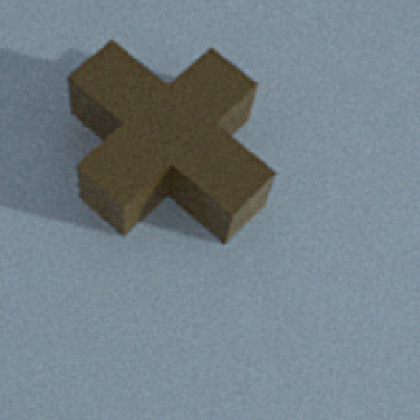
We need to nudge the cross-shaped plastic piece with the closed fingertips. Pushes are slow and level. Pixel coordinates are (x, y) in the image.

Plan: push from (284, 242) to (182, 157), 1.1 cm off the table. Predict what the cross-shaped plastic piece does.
It slides along with almost no turn.
